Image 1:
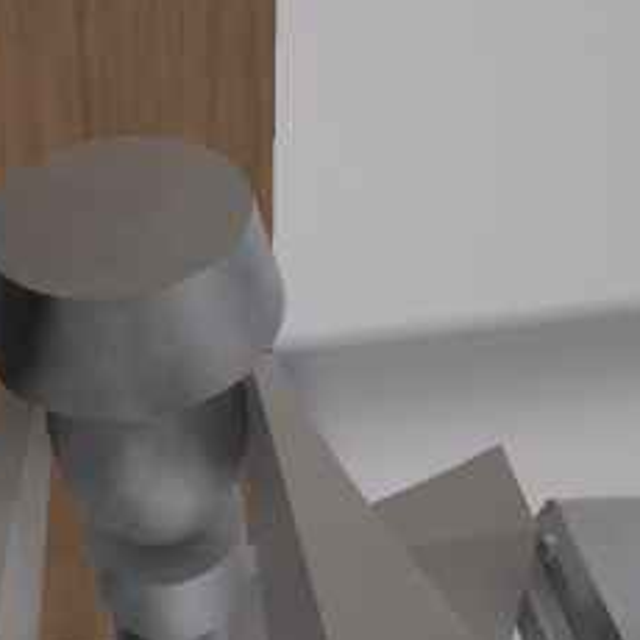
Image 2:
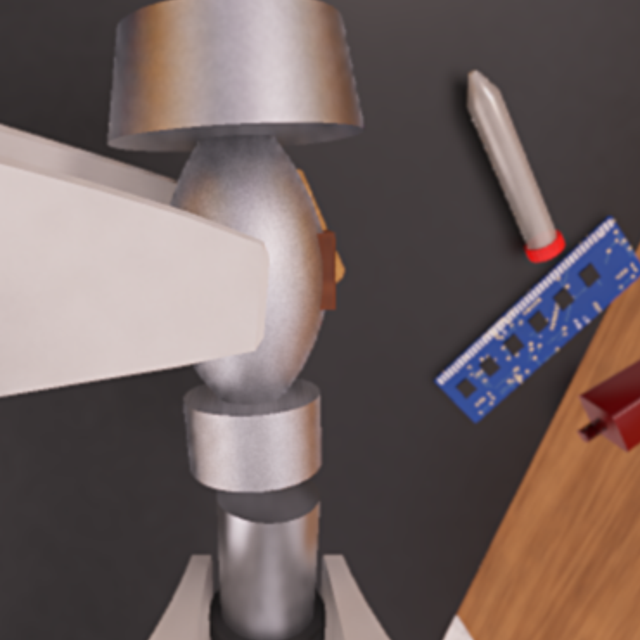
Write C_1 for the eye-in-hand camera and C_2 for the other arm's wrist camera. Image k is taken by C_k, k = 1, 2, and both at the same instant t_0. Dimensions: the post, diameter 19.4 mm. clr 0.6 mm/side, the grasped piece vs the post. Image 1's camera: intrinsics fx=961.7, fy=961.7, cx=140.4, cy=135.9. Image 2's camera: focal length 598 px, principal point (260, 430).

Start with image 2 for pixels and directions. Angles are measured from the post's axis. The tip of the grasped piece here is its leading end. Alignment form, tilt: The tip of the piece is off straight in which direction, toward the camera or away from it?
The tip is off straight by 6° toward the camera.
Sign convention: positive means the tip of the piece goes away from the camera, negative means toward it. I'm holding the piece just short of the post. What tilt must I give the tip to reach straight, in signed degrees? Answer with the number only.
6
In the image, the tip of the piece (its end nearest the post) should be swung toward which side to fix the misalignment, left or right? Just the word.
left
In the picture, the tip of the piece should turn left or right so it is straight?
left
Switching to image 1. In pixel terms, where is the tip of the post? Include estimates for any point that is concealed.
(169, 581)
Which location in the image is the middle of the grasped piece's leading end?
(171, 567)
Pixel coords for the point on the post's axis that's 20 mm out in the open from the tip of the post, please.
(170, 493)
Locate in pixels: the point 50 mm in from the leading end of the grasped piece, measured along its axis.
(133, 323)
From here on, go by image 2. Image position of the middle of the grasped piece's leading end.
(255, 463)
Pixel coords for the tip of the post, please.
(268, 493)
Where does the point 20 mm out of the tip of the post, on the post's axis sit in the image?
(268, 396)
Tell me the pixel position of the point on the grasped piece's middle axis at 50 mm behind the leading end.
(238, 166)
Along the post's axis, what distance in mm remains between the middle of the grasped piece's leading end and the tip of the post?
6.6 mm
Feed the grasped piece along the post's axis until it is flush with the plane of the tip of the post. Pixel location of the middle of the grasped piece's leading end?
(255, 493)
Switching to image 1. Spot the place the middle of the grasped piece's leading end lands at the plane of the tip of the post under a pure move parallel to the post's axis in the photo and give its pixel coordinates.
(170, 594)
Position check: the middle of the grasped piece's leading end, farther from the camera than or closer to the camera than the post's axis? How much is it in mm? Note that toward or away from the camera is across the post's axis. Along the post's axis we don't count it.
closer, 2.3 mm
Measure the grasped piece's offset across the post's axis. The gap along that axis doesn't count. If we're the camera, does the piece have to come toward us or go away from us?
away from us
